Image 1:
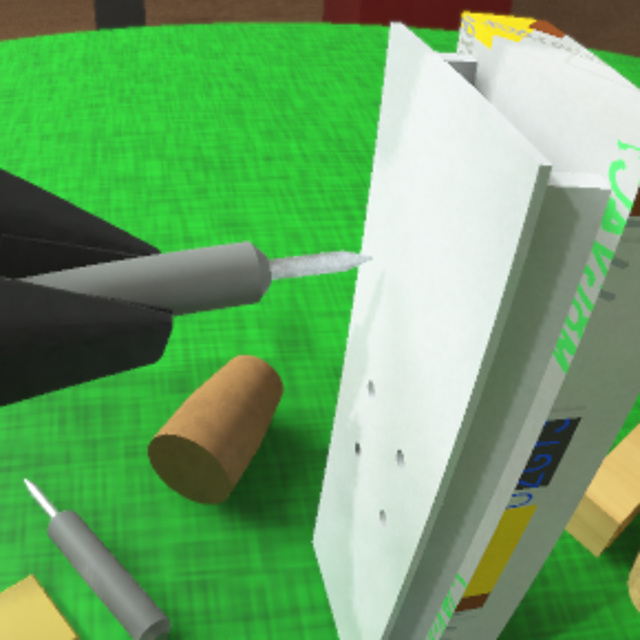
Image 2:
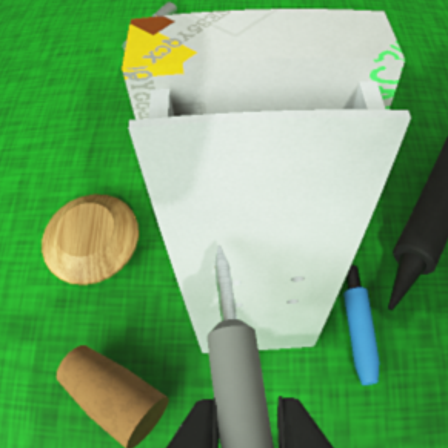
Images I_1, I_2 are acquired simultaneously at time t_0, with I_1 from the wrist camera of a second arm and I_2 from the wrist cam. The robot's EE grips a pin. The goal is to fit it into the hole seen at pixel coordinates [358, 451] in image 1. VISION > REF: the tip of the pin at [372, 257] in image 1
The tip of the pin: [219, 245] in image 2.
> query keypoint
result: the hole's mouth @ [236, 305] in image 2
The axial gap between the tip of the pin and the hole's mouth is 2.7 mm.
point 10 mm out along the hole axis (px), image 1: [304, 457]
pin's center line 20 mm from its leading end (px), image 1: [239, 274]
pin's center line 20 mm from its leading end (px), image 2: [232, 343]
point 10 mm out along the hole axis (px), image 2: [238, 339]
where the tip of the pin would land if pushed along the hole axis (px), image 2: [218, 233]
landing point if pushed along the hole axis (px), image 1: [389, 257]
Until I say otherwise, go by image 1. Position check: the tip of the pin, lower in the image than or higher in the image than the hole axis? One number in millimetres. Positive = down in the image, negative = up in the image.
-30.9
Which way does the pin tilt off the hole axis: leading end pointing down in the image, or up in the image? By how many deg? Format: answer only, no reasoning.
3 deg up
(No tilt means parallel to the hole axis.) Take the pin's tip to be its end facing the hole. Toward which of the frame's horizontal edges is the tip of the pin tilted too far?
Toward the top edge
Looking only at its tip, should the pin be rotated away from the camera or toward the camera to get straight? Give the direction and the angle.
Toward the camera, 3°
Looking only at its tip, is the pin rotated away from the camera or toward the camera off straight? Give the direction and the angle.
Away from the camera, 3°
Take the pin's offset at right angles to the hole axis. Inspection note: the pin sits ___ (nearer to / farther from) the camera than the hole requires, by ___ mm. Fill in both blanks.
Nearer to, 26.4 mm
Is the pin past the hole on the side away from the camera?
No
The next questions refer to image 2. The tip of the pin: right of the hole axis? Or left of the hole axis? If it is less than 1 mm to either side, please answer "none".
left
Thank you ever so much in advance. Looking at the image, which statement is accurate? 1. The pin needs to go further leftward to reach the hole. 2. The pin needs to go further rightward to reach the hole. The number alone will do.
2
